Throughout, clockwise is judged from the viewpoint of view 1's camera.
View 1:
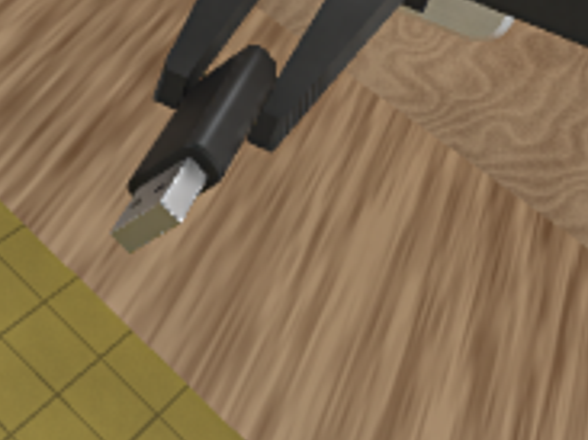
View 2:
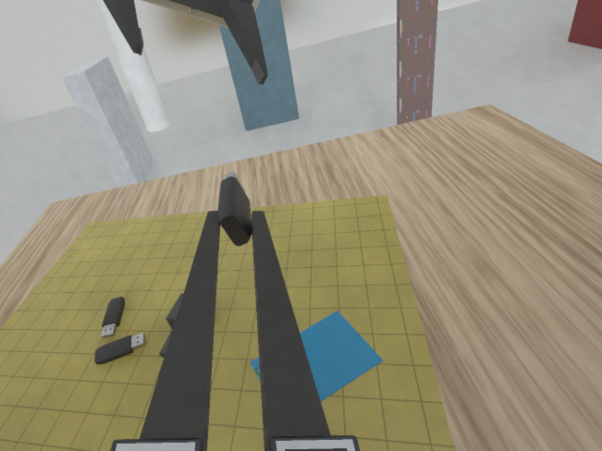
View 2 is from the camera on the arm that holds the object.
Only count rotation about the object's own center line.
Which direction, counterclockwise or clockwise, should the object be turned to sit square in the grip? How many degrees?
counterclockwise, 29.5°
